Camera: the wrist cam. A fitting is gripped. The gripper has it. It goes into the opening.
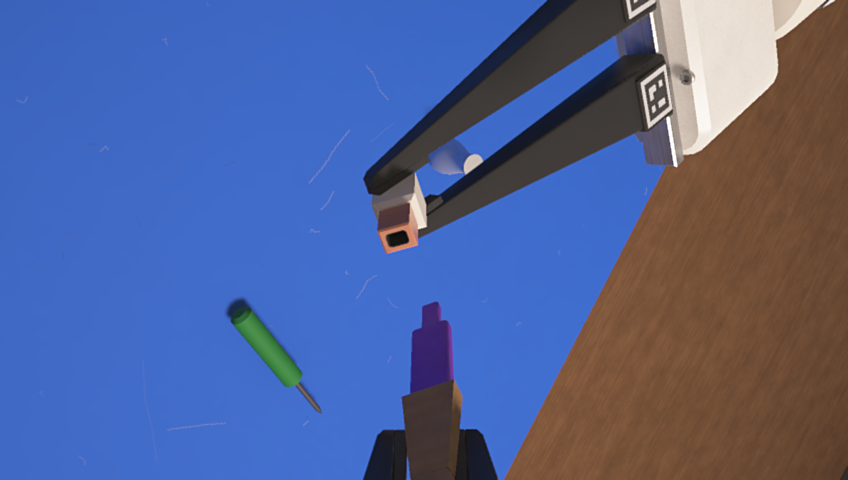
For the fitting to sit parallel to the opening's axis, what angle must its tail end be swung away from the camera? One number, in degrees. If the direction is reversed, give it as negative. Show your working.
If it were straight, the fitting would be seen about 32° from end-on
It's seen about 33° from end-on
Its tail end leans 33 - 32 = 1° away from the camera, so its tip points toward the camera
Answer: -1

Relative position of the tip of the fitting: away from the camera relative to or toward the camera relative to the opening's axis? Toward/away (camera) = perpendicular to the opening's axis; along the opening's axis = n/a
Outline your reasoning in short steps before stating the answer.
Tip at x=431, y=307, opening at x=397, y=238
Gap along the axis ≈ 2.5 mm
Pushed straight in, it lands at x=431, y=301
Its miss has a component of 62.2 px away from the camera
Scale that way ≈ 3.93 px/mm
Offset = 62.2 / 3.93 = 15.8 mm
Answer: away

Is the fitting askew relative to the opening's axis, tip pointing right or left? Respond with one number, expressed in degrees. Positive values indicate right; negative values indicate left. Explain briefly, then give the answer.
Tip at x=431, y=307
30 mm back along its center line: x=432, y=393
If it were straight, that would be at x=432, y=392
The difference has a component of 0.8 px left
At about 5.27 px/mm, that's 0.8 / 5.27 = 0.2 mm
Its tail end leans asin(0.2 / 30) = 0° that way
Answer: 0

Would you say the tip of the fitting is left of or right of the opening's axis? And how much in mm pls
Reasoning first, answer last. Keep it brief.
Tip at x=431, y=307, opening at x=397, y=238
Gap along the axis ≈ 2.5 mm
Pushed straight in, it lands at x=431, y=301
Its miss has a component of 35.5 px right
Scale that way ≈ 4.53 px/mm
Offset = 35.5 / 4.53 = 7.8 mm
Answer: right, 7.8 mm

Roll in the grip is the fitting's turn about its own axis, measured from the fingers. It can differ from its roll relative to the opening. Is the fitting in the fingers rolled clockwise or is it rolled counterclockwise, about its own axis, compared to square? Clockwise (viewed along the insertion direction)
counterclockwise
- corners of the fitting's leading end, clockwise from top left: x=421, y=306, x=437, y=300, x=442, y=309, x=425, y=315
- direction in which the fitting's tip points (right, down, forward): [0.01, -0.48, 0.88]
